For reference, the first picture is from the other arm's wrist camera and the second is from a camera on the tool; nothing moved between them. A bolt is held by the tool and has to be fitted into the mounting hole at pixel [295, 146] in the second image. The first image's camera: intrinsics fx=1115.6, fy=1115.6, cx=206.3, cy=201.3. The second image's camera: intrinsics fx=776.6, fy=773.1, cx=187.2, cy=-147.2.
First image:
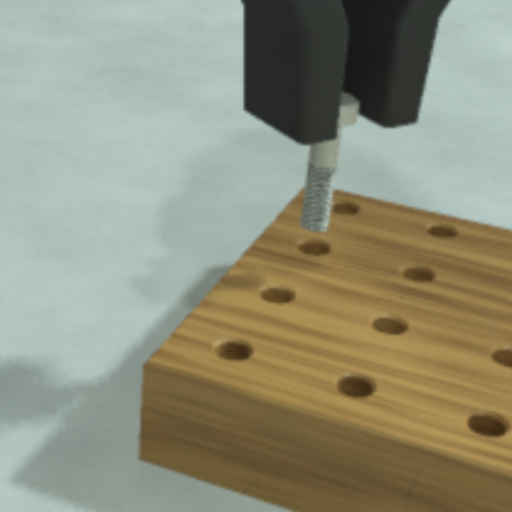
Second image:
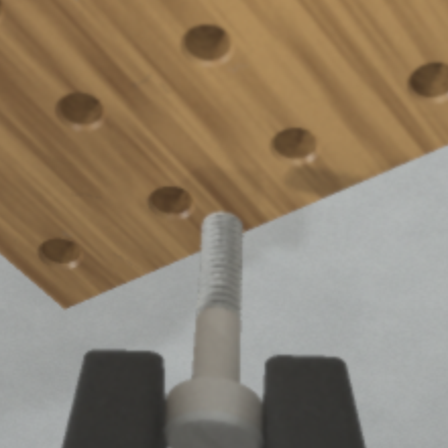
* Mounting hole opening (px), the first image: [276, 293]
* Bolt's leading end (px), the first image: [314, 226]
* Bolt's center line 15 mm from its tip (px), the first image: [322, 159]
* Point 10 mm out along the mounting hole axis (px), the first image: [280, 250]
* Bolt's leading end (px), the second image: [222, 224]
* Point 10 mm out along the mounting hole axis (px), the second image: [300, 200]
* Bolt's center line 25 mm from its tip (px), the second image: [214, 413]
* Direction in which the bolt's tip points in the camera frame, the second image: [0.08, -0.46, 0.89]
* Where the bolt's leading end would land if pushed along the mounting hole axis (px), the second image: [223, 162]
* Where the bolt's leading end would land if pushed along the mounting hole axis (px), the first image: [308, 273]

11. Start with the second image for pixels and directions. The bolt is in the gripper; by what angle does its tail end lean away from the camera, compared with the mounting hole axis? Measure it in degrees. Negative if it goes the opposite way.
1

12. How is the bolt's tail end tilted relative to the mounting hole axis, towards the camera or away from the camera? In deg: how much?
Away, 1°

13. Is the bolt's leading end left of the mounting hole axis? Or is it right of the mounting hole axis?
Left

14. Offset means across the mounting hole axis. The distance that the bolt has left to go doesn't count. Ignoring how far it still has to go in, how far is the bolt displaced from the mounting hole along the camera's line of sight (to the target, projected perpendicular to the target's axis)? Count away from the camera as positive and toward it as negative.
+3.3 mm

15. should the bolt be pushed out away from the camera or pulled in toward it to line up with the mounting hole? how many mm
pulled in toward the camera, 3.3 mm
